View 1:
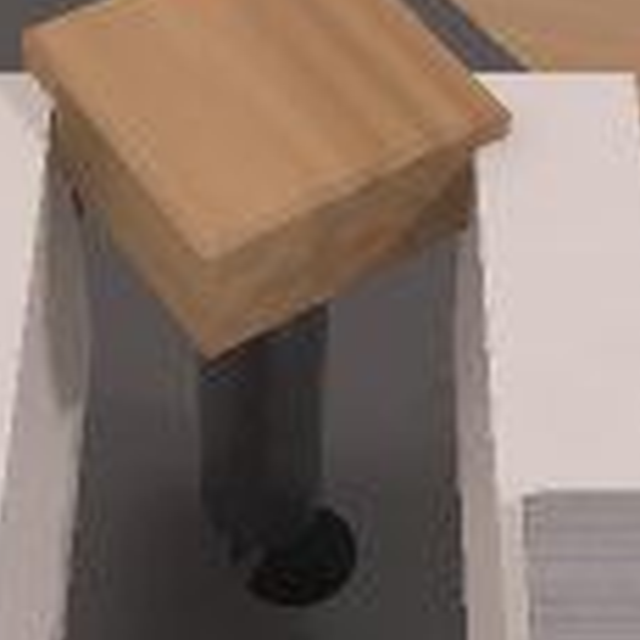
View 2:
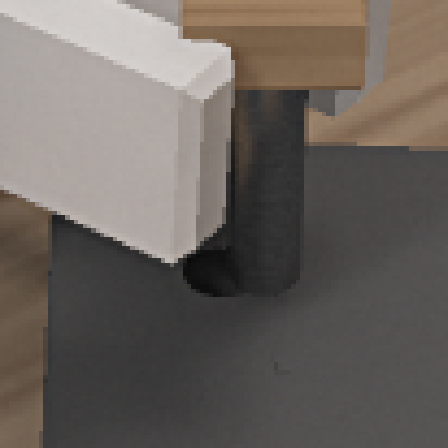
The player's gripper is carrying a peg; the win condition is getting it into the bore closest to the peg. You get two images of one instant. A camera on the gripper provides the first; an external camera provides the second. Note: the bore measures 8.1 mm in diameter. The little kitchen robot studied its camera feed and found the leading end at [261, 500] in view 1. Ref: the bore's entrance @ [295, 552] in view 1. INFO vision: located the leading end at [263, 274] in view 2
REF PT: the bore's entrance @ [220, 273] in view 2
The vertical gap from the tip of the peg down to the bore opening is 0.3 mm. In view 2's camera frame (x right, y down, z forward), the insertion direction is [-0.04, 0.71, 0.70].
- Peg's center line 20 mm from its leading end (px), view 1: [262, 303]
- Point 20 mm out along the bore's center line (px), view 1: [289, 348]
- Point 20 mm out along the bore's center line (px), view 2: [233, 120]
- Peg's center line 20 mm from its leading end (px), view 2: [268, 121]
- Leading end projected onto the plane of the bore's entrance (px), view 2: [263, 276]
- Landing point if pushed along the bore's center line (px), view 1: [261, 503]
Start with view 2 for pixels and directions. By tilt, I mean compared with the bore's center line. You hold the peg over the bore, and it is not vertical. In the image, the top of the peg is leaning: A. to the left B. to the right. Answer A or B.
A
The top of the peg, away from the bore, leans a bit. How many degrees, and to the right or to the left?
3° to the left
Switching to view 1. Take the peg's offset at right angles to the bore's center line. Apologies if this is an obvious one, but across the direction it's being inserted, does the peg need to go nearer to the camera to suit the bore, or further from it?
nearer
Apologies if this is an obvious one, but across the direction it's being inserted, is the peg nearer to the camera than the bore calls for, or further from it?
further
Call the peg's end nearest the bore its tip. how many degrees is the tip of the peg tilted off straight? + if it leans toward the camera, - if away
-2°
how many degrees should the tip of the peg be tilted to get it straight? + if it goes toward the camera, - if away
+2°
